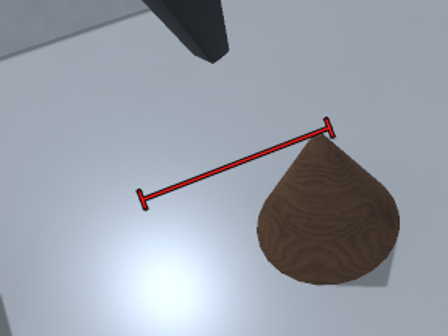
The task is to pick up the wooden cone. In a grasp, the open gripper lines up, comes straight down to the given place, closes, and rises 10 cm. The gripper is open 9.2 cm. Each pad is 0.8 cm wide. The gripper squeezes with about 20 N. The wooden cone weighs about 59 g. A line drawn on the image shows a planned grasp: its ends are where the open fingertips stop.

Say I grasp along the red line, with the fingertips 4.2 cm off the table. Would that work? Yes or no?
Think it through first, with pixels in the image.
Open fingertips: (142, 199) and (329, 127)
Way in: clear.
Between the pads: nothing. They close 0.4 cm to the side of it.
Answer: No
